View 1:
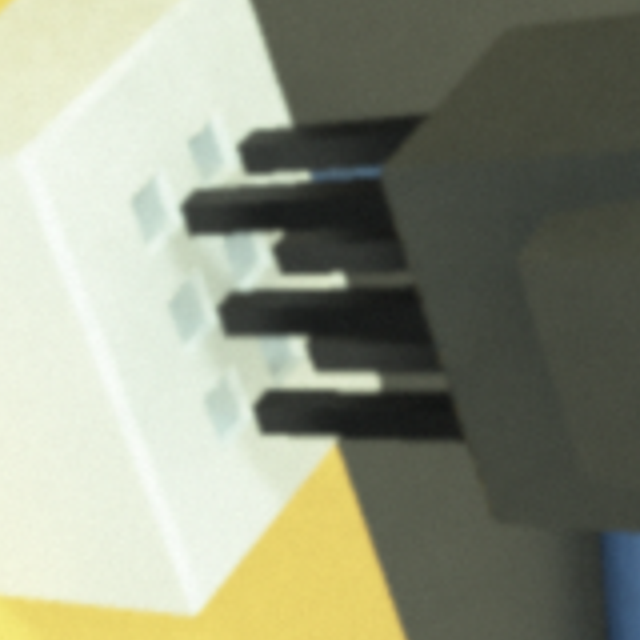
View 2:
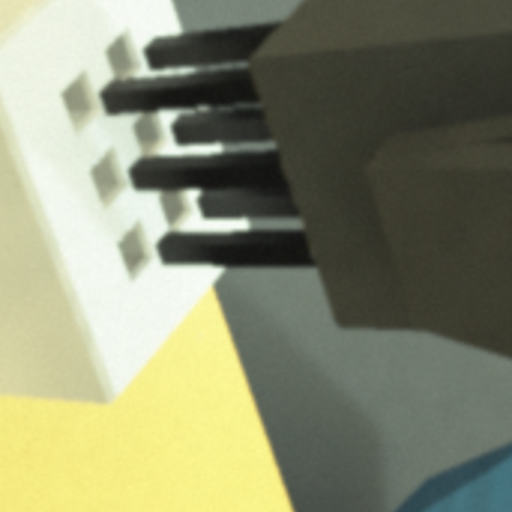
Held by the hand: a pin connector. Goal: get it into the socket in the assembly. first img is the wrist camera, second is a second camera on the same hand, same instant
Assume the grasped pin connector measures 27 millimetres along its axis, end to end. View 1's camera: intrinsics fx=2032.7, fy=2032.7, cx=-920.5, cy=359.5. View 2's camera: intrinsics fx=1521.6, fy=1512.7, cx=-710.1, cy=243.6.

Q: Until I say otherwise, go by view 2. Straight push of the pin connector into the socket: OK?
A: Yes. It's lined up and straight, so guide it straight in.
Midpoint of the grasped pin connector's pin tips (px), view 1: (256, 283)
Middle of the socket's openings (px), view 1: (220, 281)
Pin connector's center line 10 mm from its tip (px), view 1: (512, 275)
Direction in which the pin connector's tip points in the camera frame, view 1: [-0.52, 0.00, 0.86]
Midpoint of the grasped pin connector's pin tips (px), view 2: (157, 151)
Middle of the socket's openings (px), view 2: (129, 155)
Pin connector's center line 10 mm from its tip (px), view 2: (349, 141)
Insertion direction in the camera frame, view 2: [-0.51, 0.00, 0.86]
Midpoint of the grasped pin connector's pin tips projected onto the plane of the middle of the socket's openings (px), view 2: (130, 153)
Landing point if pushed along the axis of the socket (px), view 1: (219, 284)
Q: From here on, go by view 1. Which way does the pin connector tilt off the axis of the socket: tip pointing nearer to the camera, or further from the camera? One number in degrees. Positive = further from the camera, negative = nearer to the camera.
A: 0
